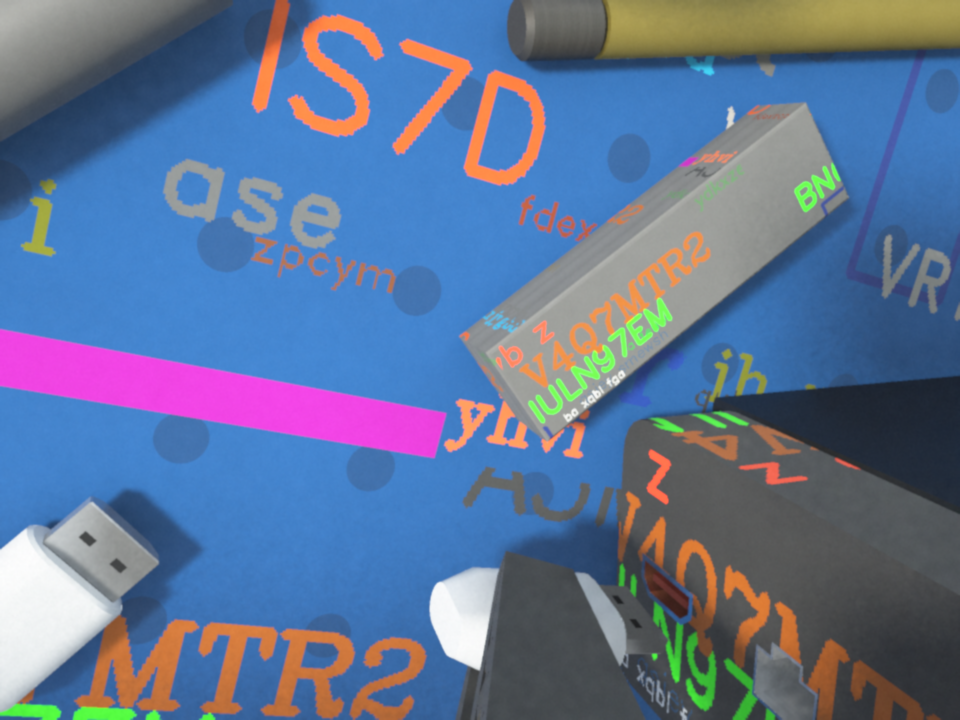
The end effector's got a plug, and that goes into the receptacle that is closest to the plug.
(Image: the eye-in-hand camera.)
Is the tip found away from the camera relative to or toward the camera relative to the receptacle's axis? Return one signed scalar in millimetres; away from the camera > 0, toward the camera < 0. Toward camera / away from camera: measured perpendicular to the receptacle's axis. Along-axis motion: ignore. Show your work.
Tip at [643, 623], receptacle at [665, 591]
Gap along the axis ≈ 7.2 mm
Pushed straight in, it lands at [681, 616]
Its miss has a component of 9.7 px toward the camera
Scale that way ≈ 2.86 px/mm
Offset = 9.7 / 2.86 = 3.4 mm
Answer: -3.4
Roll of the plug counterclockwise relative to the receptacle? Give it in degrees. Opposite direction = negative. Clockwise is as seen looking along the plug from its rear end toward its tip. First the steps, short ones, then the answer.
Across its tip, its midline runs from [638, 634] to [648, 612]
Matched to the receptacle, that would run from [640, 635] to [646, 610]
So it's rolled about 10° clockwise
Answer: -10
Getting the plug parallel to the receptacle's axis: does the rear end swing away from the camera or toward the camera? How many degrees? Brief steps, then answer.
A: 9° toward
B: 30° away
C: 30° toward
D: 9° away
If it were straight, the plug would be seen about 63° from end-on
It's seen about 54° from end-on
Its rear end leans 63 - 54 = 9° toward the camera, so its tip points away from the camera
Answer: D
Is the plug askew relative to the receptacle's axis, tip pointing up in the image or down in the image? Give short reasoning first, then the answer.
Tip at [643, 623]
30 mm back along its center line: [481, 619]
If it were straight, that would be at [472, 654]
The difference has a component of 32.8 px up in the image
At about 6.82 px/mm, that's 32.8 / 6.82 = 4.8 mm
Its rear end leans asin(4.8 / 30) = 9° that way, so its tip points down in the image
Answer: down
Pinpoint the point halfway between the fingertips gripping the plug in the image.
[521, 610]
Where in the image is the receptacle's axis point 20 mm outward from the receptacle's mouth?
[560, 609]
